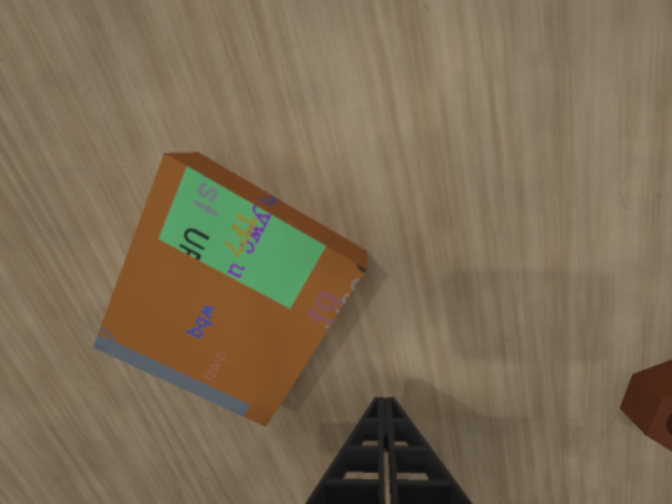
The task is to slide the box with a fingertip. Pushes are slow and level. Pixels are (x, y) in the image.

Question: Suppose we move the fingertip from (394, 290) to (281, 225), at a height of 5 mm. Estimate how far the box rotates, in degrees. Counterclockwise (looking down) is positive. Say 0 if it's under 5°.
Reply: 35
